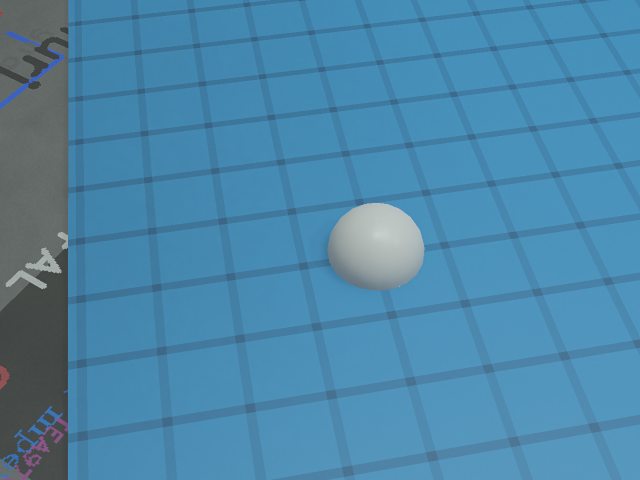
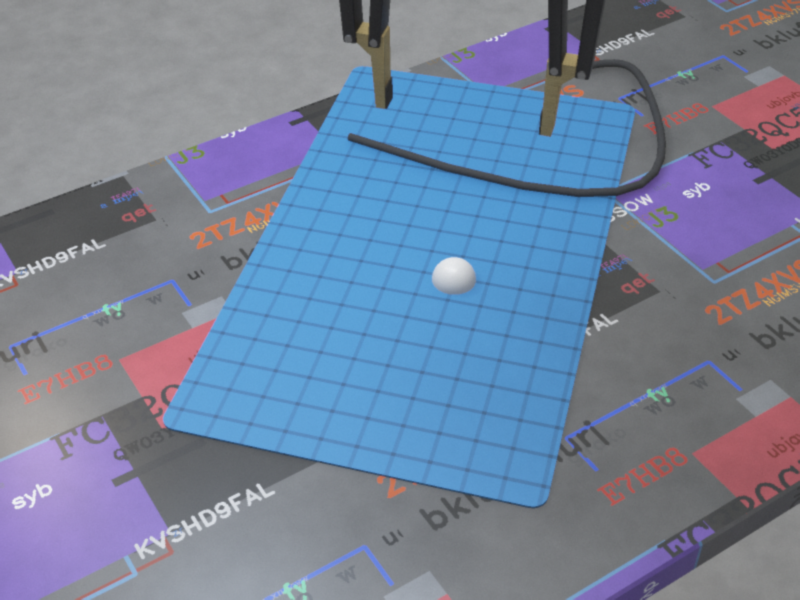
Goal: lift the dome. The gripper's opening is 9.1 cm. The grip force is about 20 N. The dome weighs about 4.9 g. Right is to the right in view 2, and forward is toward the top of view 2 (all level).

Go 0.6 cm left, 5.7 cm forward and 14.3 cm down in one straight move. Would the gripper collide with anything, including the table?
No.
